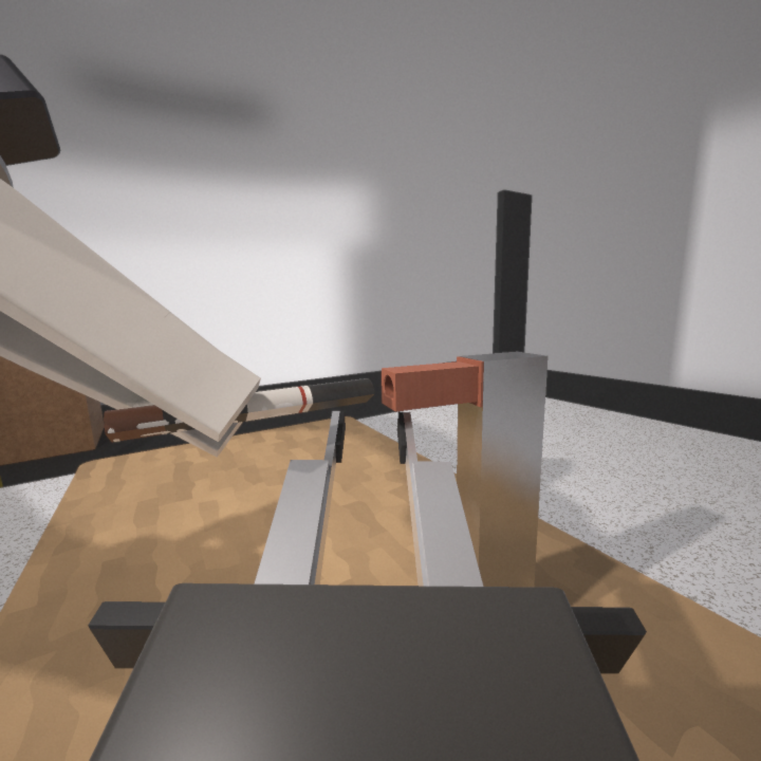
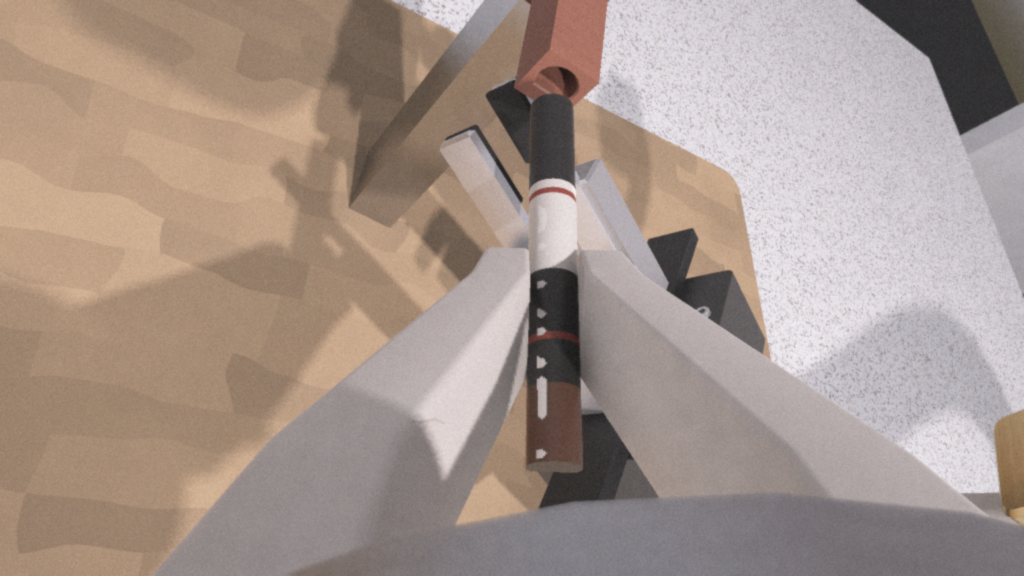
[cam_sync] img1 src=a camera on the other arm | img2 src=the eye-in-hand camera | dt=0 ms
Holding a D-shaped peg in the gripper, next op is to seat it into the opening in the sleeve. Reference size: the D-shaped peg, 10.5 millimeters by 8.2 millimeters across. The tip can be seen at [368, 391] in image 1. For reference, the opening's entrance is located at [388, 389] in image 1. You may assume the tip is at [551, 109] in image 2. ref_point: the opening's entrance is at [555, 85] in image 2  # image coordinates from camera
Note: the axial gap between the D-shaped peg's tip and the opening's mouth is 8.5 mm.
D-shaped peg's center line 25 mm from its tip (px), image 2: [552, 193]
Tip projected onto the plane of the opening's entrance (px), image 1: [388, 389]
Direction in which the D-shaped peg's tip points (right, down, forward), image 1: [0.89, -0.12, 0.45]
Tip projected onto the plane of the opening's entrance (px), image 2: [555, 85]

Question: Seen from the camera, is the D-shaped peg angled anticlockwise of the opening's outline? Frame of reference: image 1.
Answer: Yes
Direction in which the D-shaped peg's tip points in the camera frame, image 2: [0.02, -0.88, 0.47]

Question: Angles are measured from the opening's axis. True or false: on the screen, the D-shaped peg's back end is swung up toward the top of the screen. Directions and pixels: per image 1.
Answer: False

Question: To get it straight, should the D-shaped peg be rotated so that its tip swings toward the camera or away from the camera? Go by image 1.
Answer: Toward the camera
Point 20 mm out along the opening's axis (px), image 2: [546, 143]
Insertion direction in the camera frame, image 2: [0.14, -0.83, 0.54]
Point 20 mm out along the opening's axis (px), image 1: [340, 394]
